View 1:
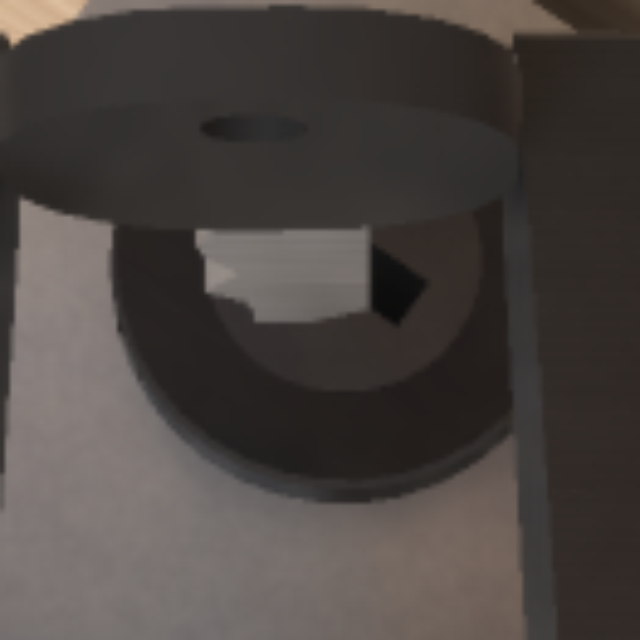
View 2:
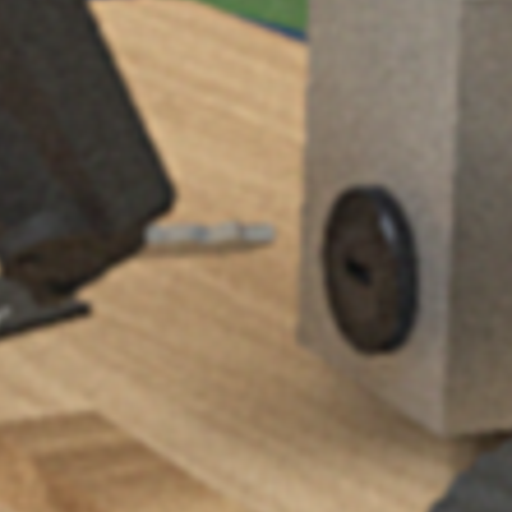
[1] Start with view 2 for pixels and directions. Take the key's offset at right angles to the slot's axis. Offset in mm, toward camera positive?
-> 1.3 mm
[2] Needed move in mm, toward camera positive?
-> -1.3 mm
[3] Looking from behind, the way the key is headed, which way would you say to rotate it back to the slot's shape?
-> Clockwise.
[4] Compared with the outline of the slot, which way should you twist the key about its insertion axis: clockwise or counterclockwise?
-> Twist it clockwise.
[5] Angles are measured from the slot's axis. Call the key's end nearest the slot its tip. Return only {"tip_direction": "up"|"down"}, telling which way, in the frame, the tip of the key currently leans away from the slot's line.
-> {"tip_direction": "down"}
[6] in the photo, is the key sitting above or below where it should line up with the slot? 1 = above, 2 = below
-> 1
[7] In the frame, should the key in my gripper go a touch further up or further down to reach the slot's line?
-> down
